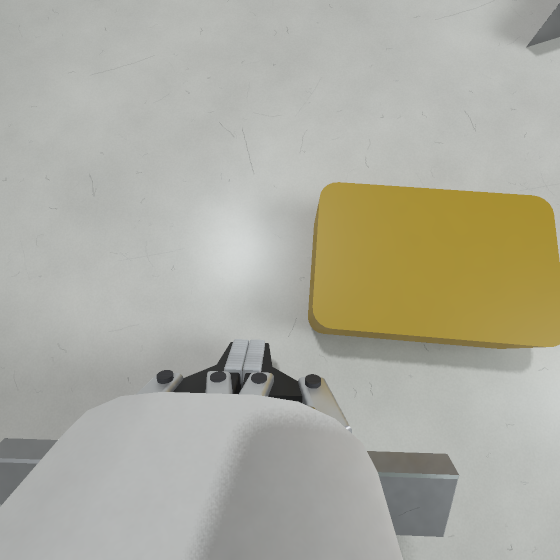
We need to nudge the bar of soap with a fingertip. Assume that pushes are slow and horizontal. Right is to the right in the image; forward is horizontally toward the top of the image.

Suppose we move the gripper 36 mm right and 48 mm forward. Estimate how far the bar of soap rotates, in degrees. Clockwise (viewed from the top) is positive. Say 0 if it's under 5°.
24
